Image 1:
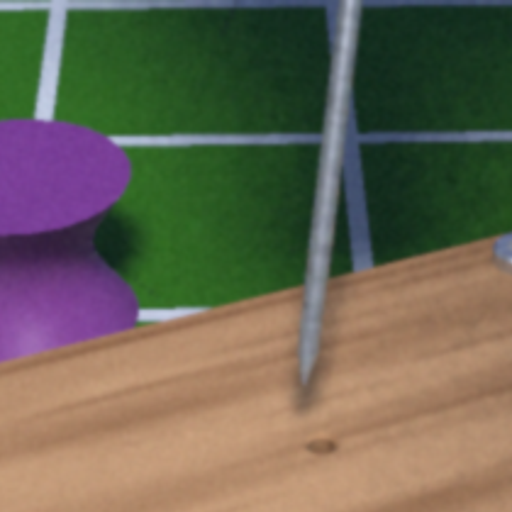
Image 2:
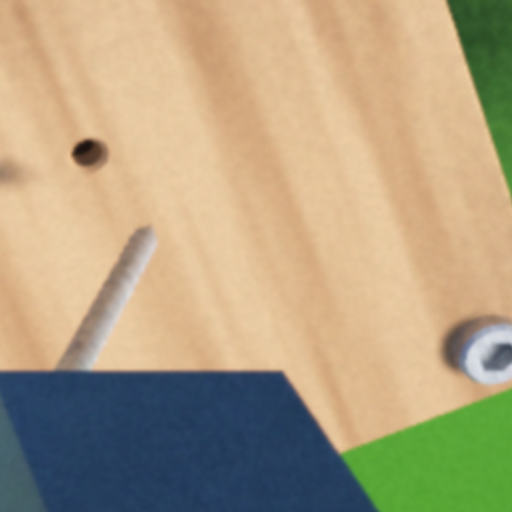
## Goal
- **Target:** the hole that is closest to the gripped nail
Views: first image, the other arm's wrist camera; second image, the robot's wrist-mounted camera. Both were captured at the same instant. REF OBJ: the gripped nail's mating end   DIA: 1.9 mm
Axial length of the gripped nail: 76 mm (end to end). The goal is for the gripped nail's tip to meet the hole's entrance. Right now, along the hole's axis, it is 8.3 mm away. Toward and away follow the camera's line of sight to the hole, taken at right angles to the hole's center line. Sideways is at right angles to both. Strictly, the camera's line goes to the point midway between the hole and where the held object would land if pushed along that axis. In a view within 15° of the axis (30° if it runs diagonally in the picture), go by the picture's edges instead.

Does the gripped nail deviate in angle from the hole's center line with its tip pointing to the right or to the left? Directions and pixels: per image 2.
right
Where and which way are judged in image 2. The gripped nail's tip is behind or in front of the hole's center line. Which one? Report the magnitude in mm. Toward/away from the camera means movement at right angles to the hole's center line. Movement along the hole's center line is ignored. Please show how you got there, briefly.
Image 2: tip at (151,226), hole at (88,155)
Image 1: tip at (303,385), hole at (321,443)
Let g be the gap along the axis, d the offset away from image 2's camera, and s the offset to the right in image 2
s ≈ 1.2 mm
In image 2 it looks 6.7 mm out along the axis: 0.53 g + 0.85 d - 0.01 s = 6.7
In image 1 it looks 5.0 mm out along the axis: 0.79 g - 0.34 d - 0.51 s = 5.0
Solving: g = 8.3 mm, d = 2.7 mm
So: 2.7 mm behind
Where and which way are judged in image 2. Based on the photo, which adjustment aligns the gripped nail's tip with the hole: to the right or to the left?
left
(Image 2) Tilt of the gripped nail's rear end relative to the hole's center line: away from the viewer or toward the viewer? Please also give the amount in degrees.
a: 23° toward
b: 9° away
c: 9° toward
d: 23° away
a
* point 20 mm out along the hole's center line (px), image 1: (324,252)
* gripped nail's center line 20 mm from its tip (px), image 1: (332,148)
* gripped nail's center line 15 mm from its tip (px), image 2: (108,304)
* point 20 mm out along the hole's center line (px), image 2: (173,293)
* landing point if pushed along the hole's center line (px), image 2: (117,173)
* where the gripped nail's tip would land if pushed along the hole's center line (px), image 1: (303,460)
